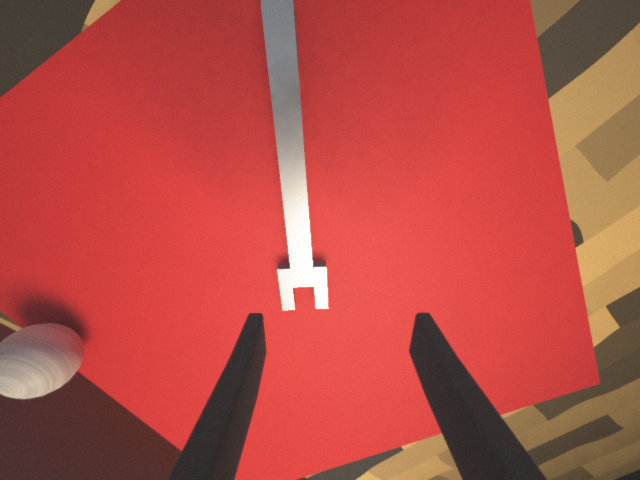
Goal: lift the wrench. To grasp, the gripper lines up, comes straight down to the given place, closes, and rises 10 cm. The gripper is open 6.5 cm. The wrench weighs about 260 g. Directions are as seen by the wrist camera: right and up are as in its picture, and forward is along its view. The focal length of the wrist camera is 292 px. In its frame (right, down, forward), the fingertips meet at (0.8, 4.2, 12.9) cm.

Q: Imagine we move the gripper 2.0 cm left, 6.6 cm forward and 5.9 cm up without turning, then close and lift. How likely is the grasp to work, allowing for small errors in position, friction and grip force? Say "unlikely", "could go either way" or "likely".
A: likely

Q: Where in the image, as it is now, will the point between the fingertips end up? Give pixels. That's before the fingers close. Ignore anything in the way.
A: (302, 213)
